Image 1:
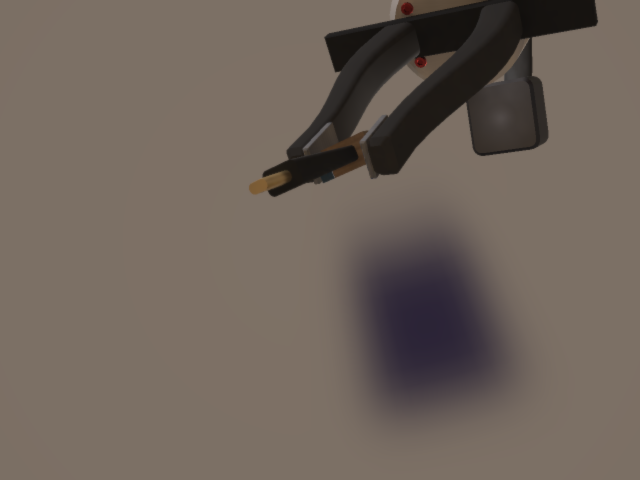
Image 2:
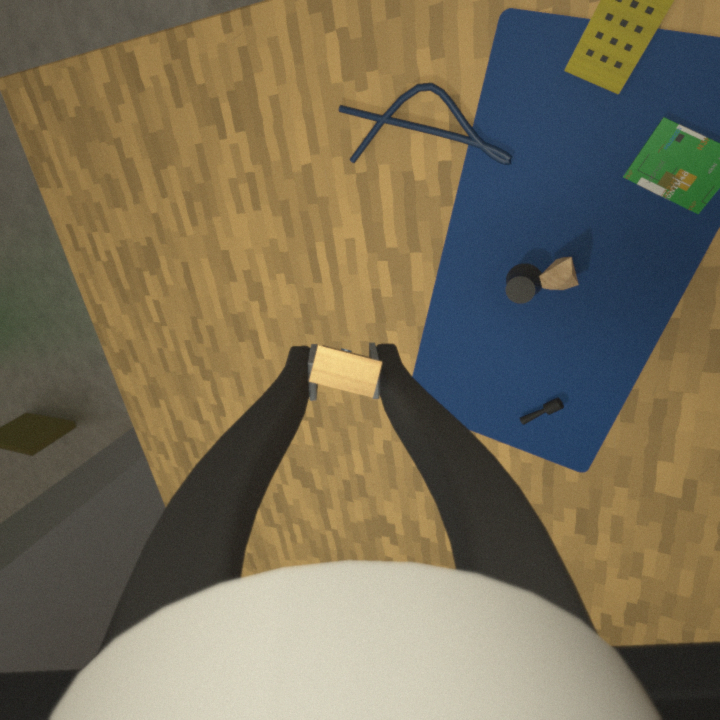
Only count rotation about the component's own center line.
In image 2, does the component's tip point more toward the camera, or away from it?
away

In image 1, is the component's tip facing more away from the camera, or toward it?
toward

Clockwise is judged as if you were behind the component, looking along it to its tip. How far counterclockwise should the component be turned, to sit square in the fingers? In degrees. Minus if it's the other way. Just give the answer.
16

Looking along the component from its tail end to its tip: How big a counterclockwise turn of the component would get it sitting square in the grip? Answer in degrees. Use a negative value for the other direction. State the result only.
16

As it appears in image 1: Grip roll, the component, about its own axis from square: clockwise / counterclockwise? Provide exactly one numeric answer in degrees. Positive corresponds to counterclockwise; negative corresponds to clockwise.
16
